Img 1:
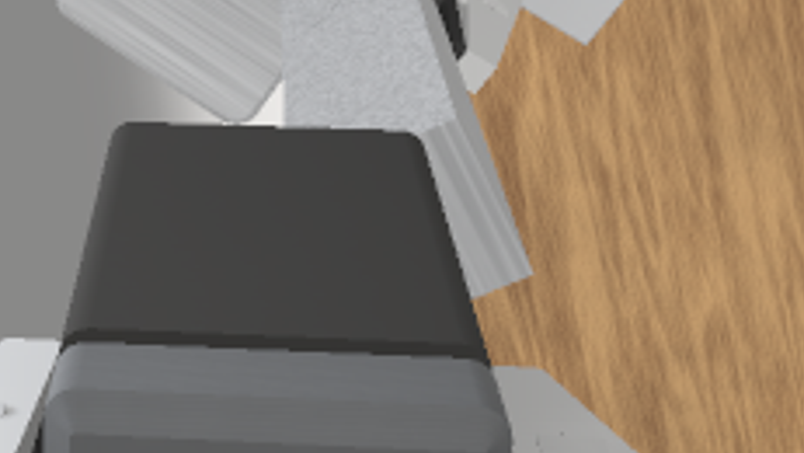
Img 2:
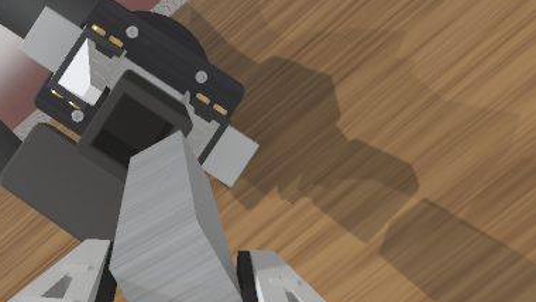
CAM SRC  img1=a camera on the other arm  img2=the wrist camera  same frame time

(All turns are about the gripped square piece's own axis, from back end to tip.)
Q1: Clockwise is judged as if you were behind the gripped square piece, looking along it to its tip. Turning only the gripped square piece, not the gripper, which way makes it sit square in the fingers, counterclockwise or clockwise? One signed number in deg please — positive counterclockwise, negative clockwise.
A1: -32

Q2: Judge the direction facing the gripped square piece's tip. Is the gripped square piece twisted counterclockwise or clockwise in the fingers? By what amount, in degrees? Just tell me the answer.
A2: 32° clockwise

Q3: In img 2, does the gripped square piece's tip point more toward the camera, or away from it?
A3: Away

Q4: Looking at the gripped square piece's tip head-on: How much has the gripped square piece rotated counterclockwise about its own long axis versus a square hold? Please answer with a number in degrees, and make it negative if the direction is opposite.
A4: -32
